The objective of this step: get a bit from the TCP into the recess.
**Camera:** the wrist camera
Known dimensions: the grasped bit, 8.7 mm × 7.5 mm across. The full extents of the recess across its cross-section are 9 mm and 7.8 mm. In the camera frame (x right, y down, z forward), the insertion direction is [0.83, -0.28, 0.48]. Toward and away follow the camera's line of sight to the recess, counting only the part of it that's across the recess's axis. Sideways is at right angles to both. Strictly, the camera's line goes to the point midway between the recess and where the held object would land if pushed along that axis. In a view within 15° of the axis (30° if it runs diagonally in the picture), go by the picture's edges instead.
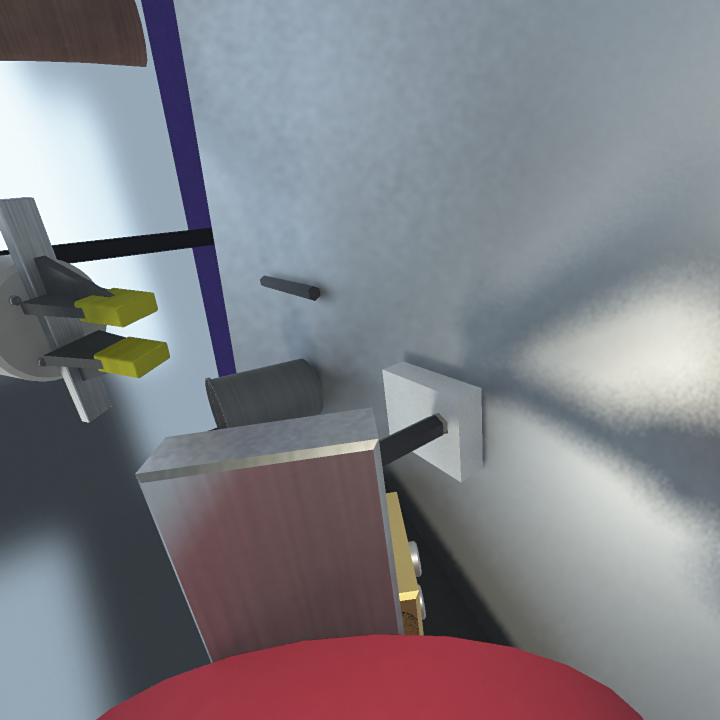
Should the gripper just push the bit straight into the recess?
Yes. It's lined up and straight, so slide it straight in.
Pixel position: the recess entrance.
[439, 423]
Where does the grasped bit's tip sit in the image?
[436, 425]
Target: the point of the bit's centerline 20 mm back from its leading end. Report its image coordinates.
[393, 447]
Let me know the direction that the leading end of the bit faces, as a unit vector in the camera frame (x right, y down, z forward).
[0.83, -0.28, 0.48]
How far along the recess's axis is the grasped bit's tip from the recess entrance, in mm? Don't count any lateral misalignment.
1.3 mm
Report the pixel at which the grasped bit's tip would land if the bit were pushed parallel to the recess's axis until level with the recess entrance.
[439, 423]
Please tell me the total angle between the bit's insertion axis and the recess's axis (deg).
0°
